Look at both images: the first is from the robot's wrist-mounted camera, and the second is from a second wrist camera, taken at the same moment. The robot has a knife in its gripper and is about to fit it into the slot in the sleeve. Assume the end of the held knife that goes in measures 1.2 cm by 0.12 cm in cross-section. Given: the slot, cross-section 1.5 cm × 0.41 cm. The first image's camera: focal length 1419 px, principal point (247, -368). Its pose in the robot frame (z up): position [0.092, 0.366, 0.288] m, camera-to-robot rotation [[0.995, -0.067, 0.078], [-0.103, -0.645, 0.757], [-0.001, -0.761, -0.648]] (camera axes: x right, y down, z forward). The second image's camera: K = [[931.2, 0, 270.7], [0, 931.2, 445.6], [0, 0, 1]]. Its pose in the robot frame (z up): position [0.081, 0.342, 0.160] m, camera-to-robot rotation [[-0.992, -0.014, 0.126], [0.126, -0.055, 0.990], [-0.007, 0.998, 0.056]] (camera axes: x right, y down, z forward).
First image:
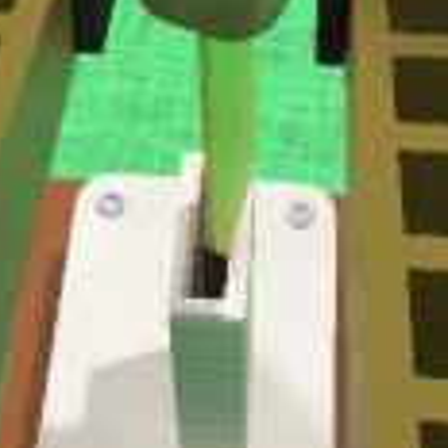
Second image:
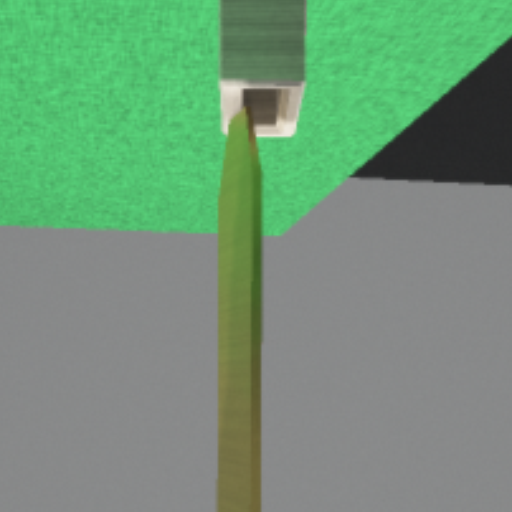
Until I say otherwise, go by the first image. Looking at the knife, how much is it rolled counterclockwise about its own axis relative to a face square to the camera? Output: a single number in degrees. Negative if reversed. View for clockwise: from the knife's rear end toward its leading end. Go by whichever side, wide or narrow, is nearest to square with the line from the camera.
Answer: -23
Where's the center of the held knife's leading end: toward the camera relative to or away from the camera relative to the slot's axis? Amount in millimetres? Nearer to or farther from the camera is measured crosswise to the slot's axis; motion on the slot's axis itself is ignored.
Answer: Toward, 0.4 mm
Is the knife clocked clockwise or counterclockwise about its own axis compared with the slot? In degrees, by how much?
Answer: Clockwise, 18°
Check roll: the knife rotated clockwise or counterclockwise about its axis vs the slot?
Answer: Clockwise
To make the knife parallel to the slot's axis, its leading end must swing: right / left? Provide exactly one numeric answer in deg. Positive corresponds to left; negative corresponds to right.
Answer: 0
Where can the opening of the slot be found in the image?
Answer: (212, 231)
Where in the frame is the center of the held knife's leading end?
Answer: (232, 233)
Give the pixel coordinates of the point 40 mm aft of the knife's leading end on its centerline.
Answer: (229, 34)
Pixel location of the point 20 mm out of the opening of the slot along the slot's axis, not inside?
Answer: (209, 140)
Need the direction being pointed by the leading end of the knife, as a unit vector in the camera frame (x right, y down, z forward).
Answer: [0.00, 0.76, 0.65]
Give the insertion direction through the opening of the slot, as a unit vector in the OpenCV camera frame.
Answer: [0.00, 0.76, 0.65]
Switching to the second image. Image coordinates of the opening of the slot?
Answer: (260, 113)
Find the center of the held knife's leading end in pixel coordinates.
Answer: (239, 114)
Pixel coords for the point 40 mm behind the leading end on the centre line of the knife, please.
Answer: (237, 476)
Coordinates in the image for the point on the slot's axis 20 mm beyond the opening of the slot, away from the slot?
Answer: (259, 296)
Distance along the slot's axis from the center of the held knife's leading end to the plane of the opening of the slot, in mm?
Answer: 0.2 mm
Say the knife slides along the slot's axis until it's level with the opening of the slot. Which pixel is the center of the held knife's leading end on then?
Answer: (239, 112)
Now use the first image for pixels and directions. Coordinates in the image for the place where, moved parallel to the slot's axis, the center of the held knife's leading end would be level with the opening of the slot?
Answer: (232, 233)
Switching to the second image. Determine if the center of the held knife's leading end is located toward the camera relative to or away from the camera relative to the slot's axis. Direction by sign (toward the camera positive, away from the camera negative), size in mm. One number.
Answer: 0.2
